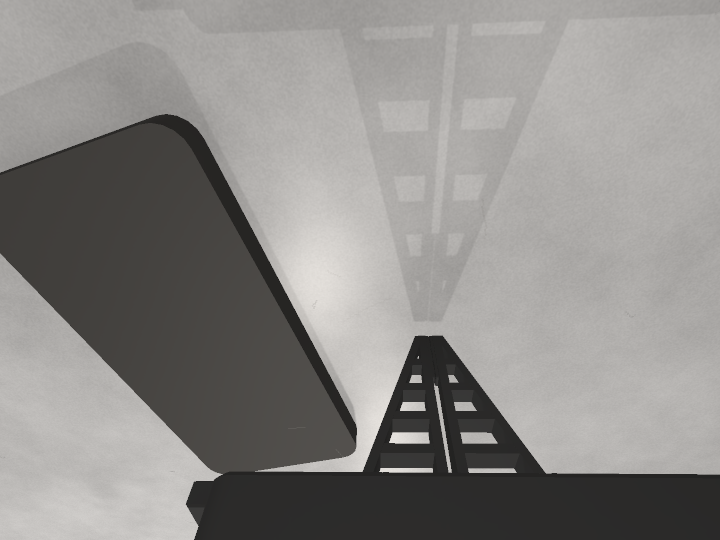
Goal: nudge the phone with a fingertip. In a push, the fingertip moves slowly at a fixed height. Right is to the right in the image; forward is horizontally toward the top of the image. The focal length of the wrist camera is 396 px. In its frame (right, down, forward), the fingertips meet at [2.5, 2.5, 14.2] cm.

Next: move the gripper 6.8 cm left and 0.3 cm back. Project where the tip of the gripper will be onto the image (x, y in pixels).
[240, 342]

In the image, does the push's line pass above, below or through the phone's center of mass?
Through it

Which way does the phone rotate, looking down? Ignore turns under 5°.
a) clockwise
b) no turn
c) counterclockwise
b
